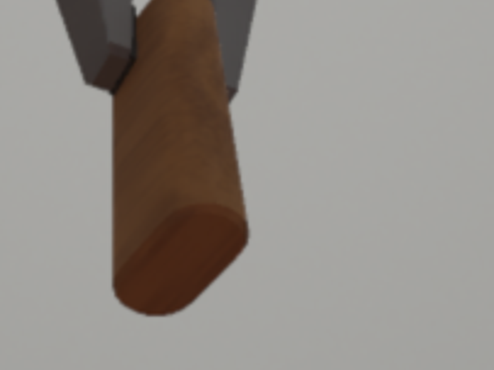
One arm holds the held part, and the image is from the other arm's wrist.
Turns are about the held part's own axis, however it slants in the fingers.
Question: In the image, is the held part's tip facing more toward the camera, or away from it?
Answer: toward
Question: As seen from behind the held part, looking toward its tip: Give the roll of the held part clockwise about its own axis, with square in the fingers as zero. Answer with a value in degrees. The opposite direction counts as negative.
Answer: -7
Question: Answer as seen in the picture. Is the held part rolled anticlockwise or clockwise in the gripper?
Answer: clockwise
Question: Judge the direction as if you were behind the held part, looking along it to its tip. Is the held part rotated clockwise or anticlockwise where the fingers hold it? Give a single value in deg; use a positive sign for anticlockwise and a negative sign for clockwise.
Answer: 7
